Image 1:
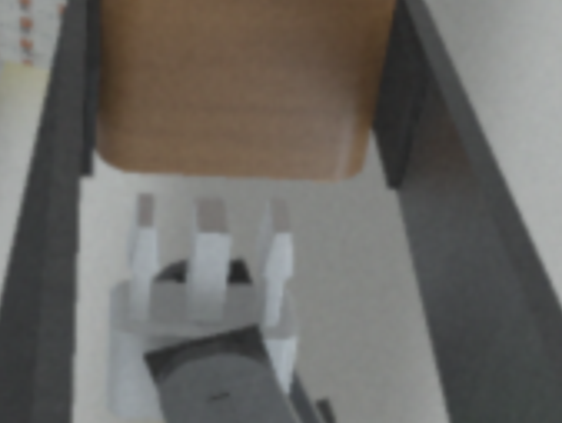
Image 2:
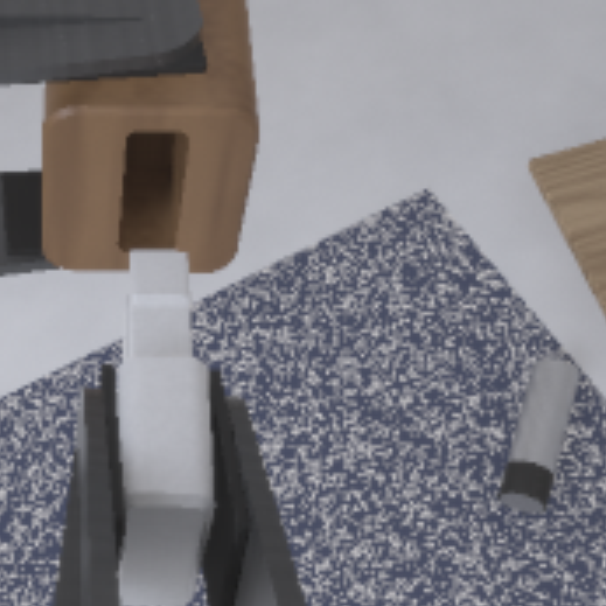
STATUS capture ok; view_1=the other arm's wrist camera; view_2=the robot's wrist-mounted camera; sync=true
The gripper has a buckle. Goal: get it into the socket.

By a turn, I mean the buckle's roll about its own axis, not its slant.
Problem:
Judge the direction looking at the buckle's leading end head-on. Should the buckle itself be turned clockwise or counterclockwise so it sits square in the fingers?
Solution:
Counterclockwise

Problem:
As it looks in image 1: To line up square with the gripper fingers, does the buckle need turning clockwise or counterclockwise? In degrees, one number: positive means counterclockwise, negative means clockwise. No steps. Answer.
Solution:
+3

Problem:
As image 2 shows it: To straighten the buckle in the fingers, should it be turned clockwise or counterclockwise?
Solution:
Clockwise

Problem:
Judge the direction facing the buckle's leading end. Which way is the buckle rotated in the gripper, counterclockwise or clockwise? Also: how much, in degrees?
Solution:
3° clockwise
